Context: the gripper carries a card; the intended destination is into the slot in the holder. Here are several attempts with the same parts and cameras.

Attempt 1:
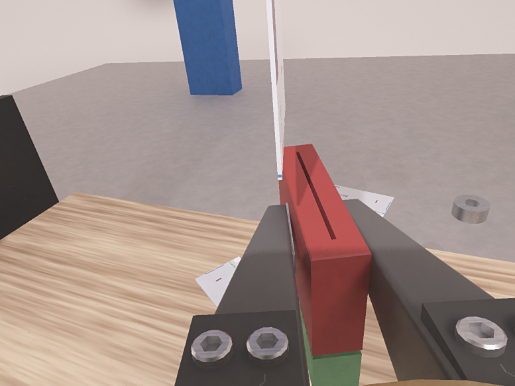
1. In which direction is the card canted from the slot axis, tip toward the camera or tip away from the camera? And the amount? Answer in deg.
0°

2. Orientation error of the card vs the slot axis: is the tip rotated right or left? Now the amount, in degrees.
0°
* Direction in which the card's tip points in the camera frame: [0.10, 0.85, 0.51]
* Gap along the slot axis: 17.4 mm

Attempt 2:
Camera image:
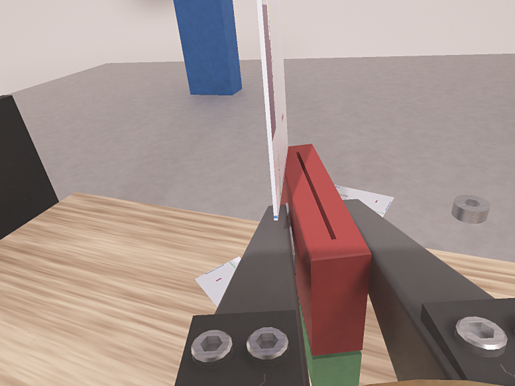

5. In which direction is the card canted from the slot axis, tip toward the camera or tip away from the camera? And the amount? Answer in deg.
Toward, 4°

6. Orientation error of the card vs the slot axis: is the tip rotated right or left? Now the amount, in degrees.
0°
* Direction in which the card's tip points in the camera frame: [0.10, 0.88, 0.46]
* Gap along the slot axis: 2.3 mm

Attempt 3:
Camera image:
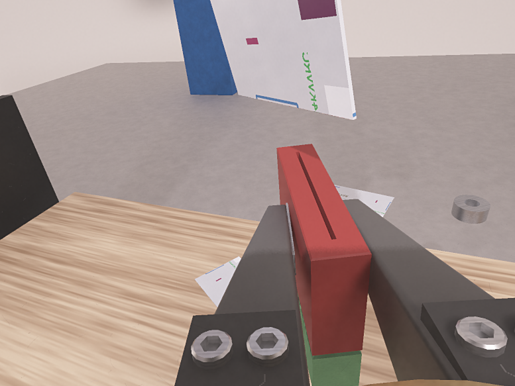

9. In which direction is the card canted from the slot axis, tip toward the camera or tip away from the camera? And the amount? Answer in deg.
Away, 1°

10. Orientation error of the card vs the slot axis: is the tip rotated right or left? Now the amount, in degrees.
Right, 10°
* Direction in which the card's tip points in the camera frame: [0.27, 0.82, 0.50]
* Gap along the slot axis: 26.7 mm

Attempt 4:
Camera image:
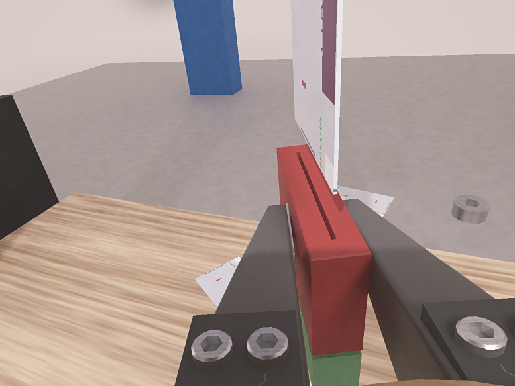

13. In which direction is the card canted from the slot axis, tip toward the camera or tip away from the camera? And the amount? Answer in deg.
0°

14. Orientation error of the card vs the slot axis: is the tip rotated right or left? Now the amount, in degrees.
0°
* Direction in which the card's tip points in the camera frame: [0.10, 0.85, 0.51]
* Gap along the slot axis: 12.7 mm

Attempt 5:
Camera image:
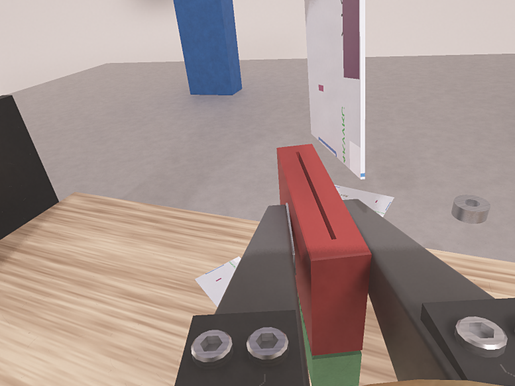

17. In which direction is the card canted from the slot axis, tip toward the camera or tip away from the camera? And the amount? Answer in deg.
Toward, 10°

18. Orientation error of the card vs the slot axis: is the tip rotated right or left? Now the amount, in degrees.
Right, 3°
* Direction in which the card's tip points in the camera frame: [0.11, 0.93, 0.35]
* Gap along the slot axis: 12.9 mm

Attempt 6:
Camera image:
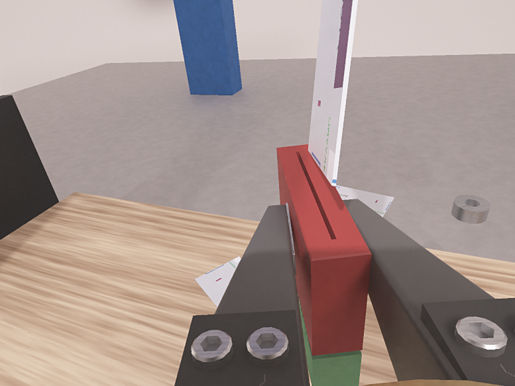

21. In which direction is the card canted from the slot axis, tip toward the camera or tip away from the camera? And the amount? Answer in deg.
Toward, 16°

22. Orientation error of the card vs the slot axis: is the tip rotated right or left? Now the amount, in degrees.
Left, 6°
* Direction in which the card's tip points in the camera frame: [-0.05, 0.96, 0.27]
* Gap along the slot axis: 9.3 mm

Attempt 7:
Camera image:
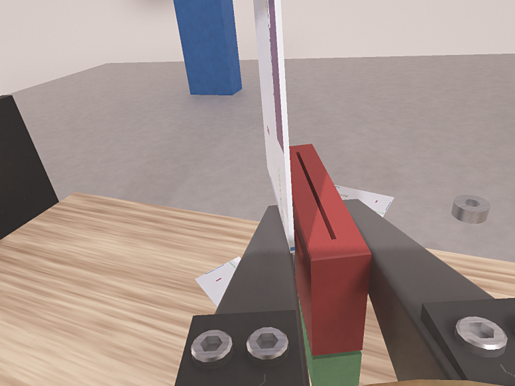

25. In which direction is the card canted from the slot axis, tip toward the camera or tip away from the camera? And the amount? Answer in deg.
Toward, 7°

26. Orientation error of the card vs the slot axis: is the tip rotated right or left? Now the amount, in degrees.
Right, 1°
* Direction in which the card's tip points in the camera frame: [0.10, 0.91, 0.40]
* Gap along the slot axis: 5.6 mm
